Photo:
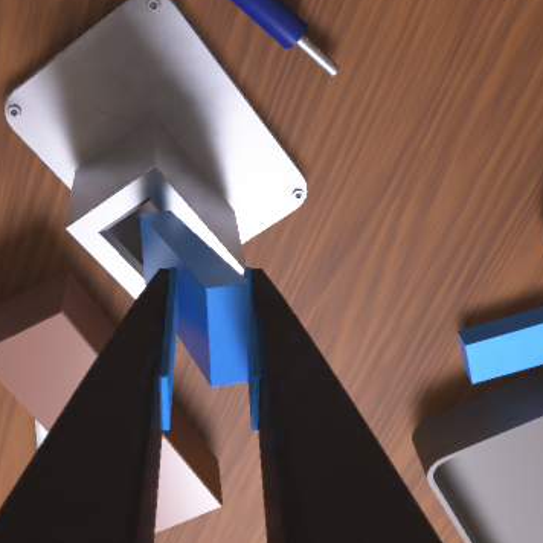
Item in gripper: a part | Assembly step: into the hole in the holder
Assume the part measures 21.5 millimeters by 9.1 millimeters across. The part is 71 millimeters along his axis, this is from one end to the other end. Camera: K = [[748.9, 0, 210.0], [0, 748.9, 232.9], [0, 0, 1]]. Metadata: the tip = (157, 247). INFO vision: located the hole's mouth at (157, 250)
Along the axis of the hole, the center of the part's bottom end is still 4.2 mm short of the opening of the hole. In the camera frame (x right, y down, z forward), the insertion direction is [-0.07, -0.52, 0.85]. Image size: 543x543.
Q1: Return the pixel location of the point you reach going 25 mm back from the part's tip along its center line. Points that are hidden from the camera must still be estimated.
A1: (177, 271)
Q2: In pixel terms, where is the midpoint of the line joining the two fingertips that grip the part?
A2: (210, 290)
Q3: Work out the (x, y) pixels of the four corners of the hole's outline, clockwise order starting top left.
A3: (107, 232), (149, 204), (206, 267), (165, 293)
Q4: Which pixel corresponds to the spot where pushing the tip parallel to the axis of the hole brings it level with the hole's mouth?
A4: (157, 240)
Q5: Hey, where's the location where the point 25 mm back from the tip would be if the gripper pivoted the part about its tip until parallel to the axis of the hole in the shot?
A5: (158, 298)
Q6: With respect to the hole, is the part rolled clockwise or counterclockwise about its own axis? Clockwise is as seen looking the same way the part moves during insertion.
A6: Clockwise
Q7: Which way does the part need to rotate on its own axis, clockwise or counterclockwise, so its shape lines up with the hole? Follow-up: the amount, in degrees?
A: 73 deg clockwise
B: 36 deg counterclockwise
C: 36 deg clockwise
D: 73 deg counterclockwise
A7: B
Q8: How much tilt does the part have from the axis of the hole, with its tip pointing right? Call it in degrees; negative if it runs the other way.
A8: -12
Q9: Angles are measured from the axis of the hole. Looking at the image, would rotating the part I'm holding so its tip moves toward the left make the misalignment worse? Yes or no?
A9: Yes
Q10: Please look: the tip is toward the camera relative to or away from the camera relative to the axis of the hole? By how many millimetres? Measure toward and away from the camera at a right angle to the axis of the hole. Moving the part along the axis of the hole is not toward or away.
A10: 3.7 mm toward
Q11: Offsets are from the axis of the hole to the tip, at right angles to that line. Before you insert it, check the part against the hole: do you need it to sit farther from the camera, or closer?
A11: Farther
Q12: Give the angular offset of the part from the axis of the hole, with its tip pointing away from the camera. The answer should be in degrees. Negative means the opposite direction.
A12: 17
